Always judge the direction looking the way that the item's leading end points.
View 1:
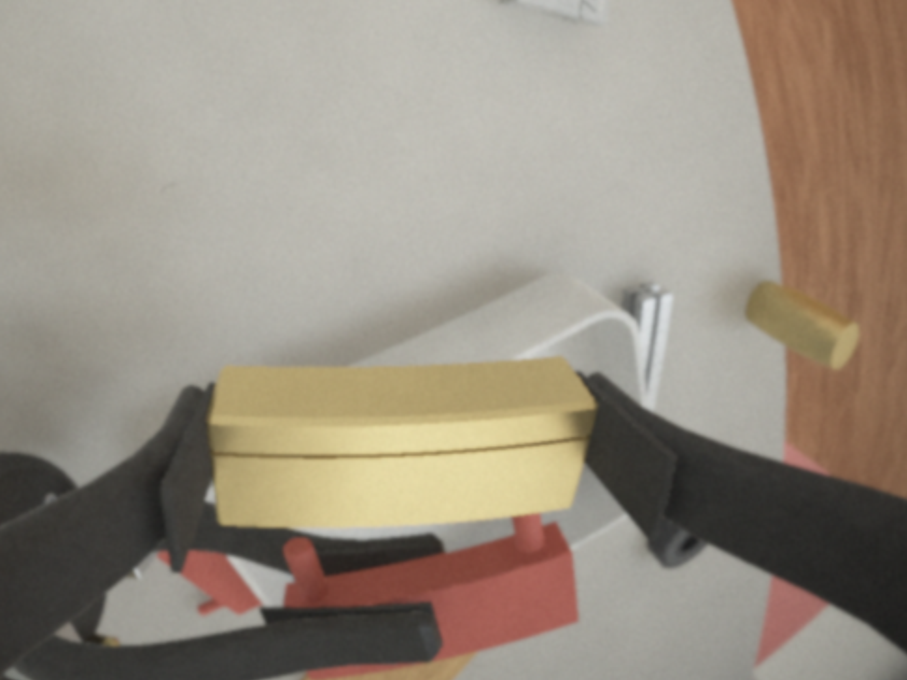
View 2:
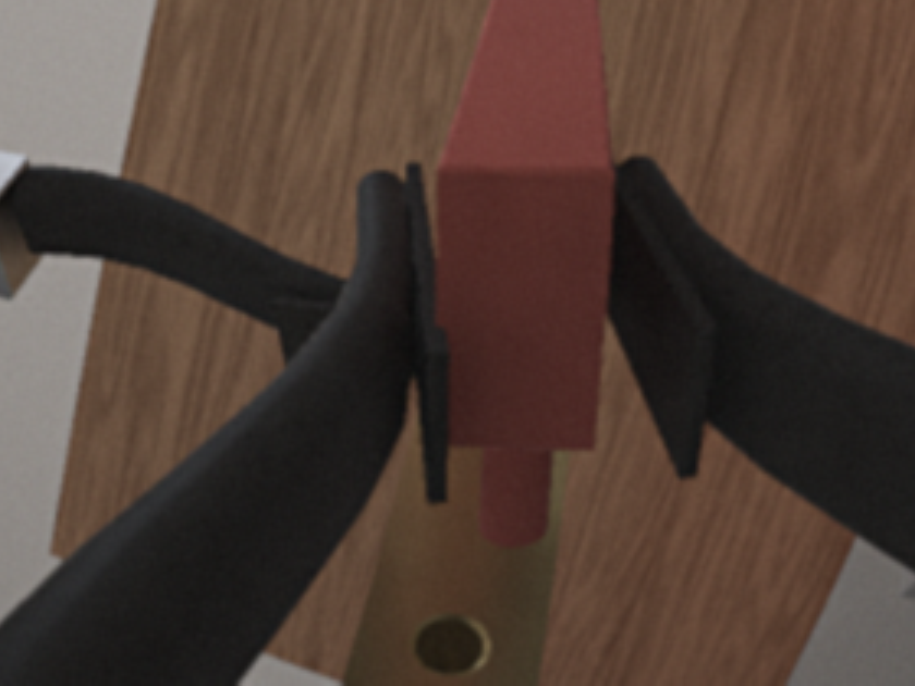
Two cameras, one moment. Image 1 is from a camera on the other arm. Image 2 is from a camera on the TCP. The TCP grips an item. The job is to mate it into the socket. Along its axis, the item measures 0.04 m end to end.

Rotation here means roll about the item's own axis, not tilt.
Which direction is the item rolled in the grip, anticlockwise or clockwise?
clockwise

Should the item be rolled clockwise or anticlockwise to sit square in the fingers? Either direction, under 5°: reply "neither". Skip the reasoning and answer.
anticlockwise

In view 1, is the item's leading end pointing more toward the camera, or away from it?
toward
